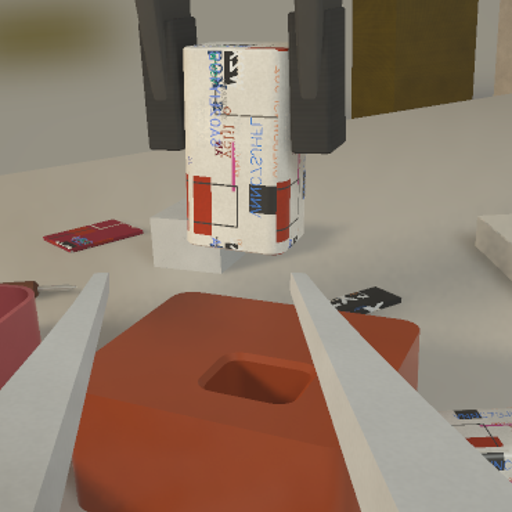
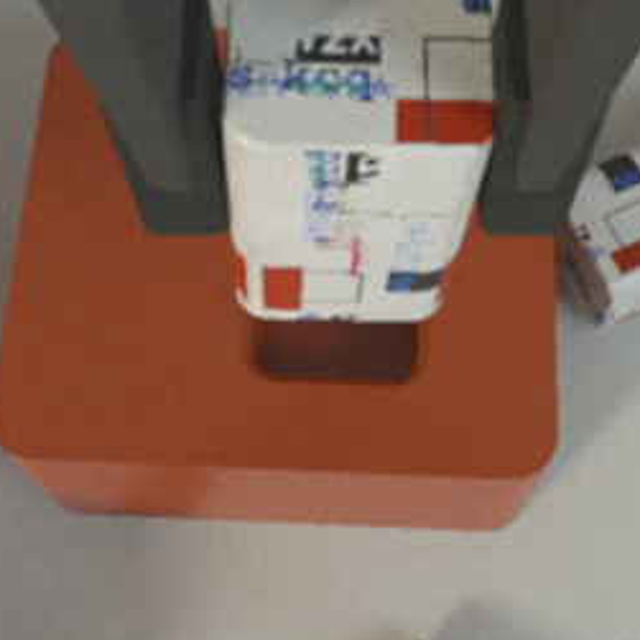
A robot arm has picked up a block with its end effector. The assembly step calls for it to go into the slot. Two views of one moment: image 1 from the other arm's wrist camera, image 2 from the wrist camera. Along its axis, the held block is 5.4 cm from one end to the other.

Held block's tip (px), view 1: (245, 238)
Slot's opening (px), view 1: (257, 376)
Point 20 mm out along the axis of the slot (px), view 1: (255, 319)
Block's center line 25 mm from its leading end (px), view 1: (246, 153)
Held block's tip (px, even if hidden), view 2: (340, 243)
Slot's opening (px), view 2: (336, 309)
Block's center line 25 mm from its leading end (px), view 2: (348, 169)
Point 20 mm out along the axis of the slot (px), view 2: (335, 268)
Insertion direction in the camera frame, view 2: [0.00, 0.44, 0.90]
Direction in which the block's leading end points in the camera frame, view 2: [-0.05, 0.44, 0.90]
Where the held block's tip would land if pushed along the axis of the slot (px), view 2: (342, 349)
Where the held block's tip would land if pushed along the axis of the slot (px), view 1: (252, 388)

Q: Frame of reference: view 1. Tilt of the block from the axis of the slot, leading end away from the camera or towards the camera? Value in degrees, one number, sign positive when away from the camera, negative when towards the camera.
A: 1

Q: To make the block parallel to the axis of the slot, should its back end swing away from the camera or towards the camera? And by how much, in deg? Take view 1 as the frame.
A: 1 degree away

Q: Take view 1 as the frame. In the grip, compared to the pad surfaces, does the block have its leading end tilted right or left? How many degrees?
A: 3 degrees left

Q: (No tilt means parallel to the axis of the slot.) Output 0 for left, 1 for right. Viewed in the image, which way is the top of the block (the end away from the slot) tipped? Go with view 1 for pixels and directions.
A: 1

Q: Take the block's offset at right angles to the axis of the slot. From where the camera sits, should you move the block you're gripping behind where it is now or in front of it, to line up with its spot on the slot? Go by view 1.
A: Behind

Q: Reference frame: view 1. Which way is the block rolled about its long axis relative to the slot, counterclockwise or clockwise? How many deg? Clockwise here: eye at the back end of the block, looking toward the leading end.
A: 2 degrees counterclockwise
